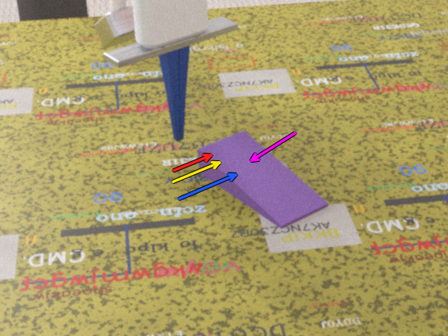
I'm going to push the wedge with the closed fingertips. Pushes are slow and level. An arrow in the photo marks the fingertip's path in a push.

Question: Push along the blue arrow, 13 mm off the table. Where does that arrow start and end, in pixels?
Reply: From (179, 198) to (235, 174)

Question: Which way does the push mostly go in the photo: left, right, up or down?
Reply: right

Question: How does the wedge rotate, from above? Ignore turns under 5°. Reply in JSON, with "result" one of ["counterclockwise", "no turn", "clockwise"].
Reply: {"result": "no turn"}
